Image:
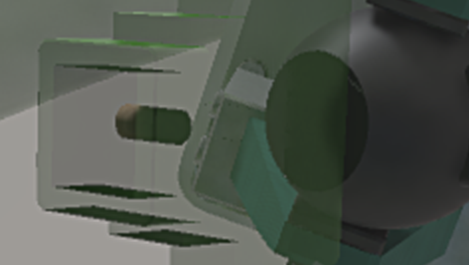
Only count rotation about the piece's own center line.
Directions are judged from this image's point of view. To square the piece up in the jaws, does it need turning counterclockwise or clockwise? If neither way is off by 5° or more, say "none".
clockwise
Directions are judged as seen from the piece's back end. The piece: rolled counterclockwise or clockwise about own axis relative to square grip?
clockwise
